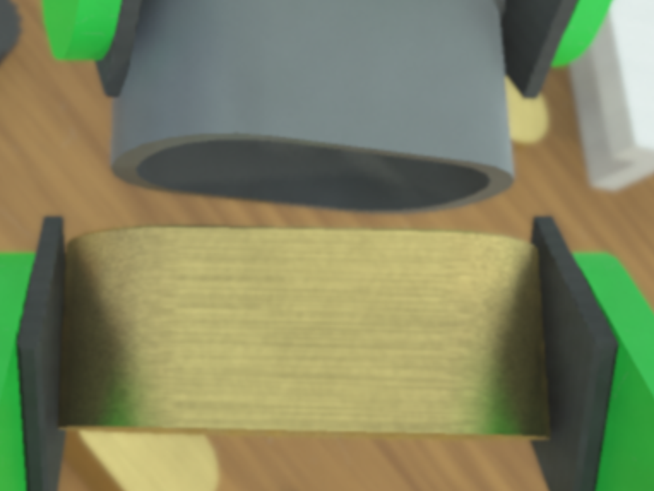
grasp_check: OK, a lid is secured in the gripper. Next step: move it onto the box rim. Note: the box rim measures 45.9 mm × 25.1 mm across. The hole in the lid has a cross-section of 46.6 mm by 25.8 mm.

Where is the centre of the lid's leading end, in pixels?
[297, 250]
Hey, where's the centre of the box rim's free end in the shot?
[315, 178]
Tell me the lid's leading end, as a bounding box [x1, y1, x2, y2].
[65, 224, 536, 272]
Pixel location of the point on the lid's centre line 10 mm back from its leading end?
[298, 345]
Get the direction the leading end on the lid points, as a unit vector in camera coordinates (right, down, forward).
[0.02, -0.95, 0.31]
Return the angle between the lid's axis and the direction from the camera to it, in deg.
81 degrees
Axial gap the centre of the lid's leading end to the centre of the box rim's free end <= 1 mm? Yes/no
No
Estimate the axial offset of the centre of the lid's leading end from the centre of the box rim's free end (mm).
8.2 mm
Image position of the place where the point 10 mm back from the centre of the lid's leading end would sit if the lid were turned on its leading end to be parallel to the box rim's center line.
[300, 345]
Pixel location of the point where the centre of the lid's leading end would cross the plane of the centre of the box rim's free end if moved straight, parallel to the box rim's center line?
[295, 177]
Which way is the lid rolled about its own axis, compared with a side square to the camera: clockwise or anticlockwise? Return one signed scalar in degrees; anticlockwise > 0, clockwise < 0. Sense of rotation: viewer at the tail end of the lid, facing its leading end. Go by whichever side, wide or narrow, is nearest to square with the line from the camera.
-4
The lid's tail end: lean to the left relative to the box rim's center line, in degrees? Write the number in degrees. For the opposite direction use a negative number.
1
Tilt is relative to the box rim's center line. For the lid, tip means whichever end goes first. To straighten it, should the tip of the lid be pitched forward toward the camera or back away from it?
The tip should be pitched back away from the camera.
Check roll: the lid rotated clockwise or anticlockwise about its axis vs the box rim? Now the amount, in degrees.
Anticlockwise, 23 degrees
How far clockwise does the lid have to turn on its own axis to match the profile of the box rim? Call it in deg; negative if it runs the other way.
23
